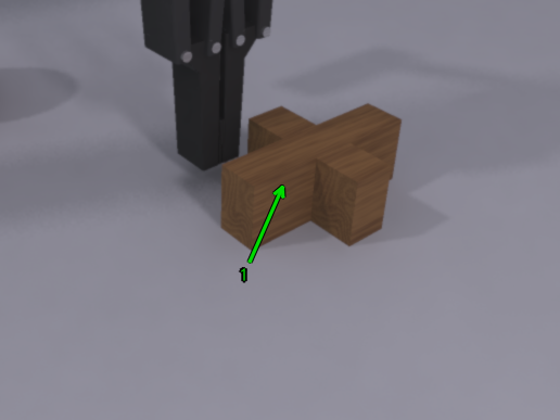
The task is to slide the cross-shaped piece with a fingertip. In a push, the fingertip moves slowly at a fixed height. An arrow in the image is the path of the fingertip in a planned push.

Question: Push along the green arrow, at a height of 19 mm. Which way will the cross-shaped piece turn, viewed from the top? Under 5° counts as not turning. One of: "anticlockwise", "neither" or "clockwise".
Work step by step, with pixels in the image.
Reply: The push goes from [249, 261] to [282, 187].
In the image, it goes mostly up.
The center of mass is at [313, 172]. Projected to the push's height, it's at [314, 166].
The push's line passes left of the center of mass.
Pushing up, left of the center of mass, turns it clockwise.
Answer: clockwise
